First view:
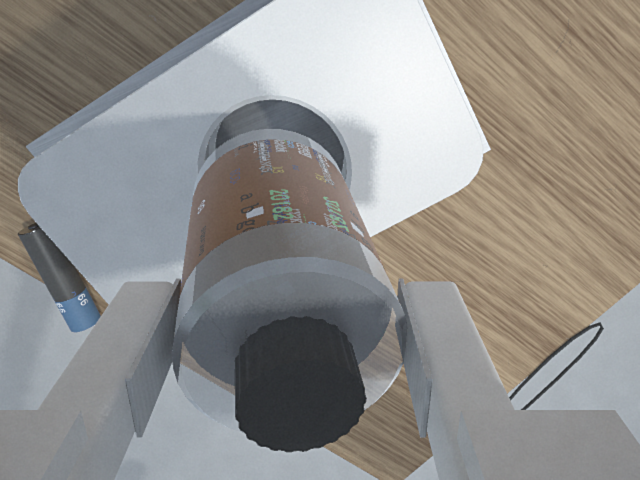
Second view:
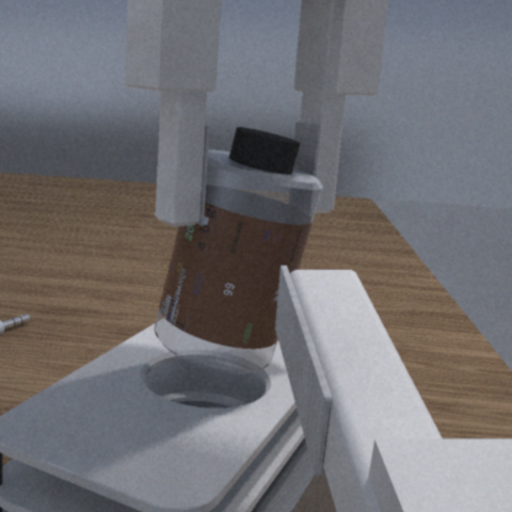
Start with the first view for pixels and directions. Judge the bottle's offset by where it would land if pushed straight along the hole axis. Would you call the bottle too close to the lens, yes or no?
No
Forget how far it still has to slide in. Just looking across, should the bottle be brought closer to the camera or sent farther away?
closer
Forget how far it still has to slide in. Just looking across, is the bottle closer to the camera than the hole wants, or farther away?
farther away
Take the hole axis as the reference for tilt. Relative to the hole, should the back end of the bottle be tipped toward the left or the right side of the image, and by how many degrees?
Toward the left side, 10 degrees
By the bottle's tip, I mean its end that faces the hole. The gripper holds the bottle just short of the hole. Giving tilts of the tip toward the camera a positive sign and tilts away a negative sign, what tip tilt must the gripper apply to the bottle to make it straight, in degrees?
-4°
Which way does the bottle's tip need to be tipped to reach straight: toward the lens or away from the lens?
Away from the lens, by 4°.
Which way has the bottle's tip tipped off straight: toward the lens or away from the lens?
Toward the lens, by 4°.
